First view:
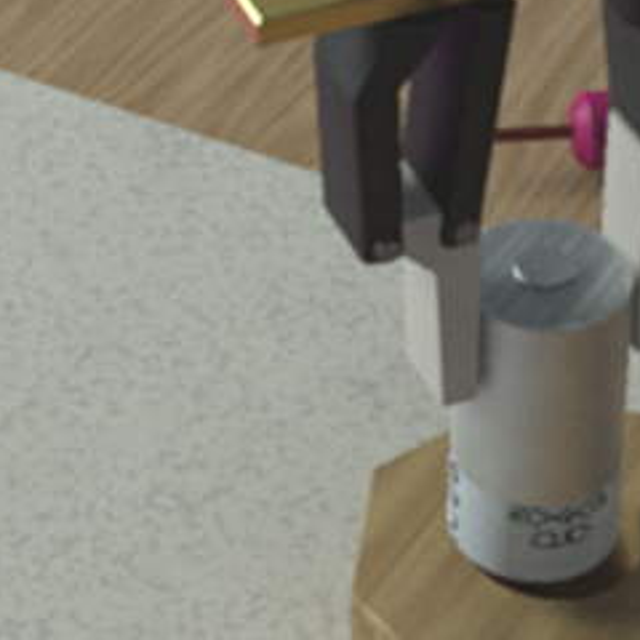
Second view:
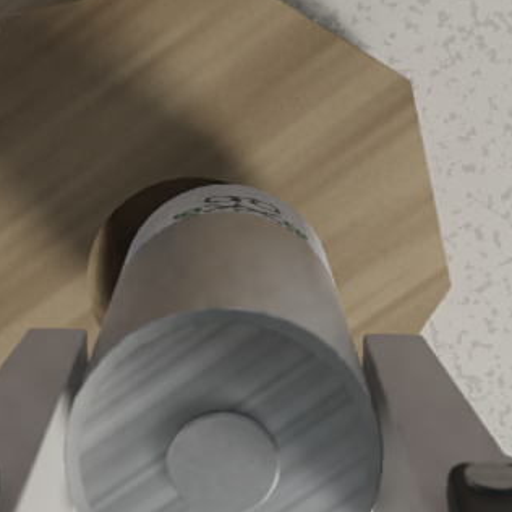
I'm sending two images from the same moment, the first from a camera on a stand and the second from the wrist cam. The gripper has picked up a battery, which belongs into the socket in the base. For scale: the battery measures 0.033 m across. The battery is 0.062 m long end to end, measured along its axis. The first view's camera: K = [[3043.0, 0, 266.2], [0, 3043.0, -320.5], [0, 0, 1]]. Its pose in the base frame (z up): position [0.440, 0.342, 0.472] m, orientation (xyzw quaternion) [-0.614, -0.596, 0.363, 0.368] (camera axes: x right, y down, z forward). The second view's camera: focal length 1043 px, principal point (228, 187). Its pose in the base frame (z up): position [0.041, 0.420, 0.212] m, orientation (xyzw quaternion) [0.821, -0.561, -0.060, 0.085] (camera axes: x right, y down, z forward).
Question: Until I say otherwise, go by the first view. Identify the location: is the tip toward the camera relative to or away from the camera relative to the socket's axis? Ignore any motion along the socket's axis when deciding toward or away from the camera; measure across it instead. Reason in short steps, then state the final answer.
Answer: The first view: tip at (533, 521), socket at (552, 533)
The second view: tip at (226, 284), socket at (193, 282)
Let g be the gap along the axis, d the offset away from the first view's camera, and s the offset to the right in the first view
s ≈ -3.9 mm
In the first view it looks 2.0 mm out along the axis: 0.73 g + 0.69 d = 2.0
In the second view it looks -0.3 mm out along the axis: 0.3 g + 0.88 d - 0.36 s = -0.3
Solving: g = 6.7 mm, d = -4.2 mm
Answer: Toward
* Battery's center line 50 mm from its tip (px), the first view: (542, 318)
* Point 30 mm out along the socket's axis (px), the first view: (558, 415)
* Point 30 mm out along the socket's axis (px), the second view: (186, 346)
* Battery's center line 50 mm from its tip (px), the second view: (224, 415)
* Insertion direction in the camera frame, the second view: [0.00, -0.21, 0.98]
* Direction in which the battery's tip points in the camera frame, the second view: [0.00, -0.21, 0.98]
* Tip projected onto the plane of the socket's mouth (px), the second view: (226, 272)
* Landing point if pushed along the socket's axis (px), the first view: (531, 547)
